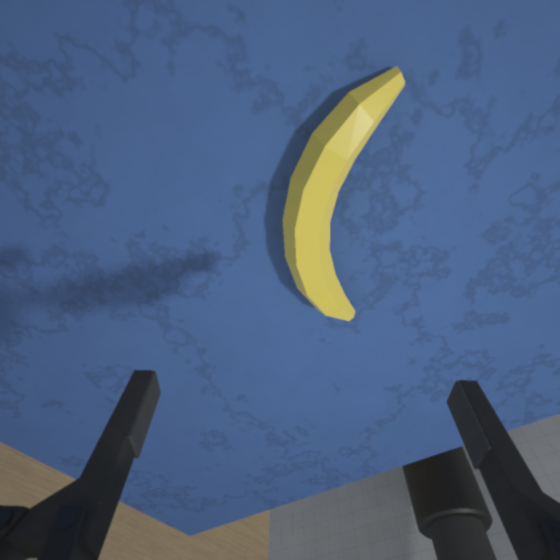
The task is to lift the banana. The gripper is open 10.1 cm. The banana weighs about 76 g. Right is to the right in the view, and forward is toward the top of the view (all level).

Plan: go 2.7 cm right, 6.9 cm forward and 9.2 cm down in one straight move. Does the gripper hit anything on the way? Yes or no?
No
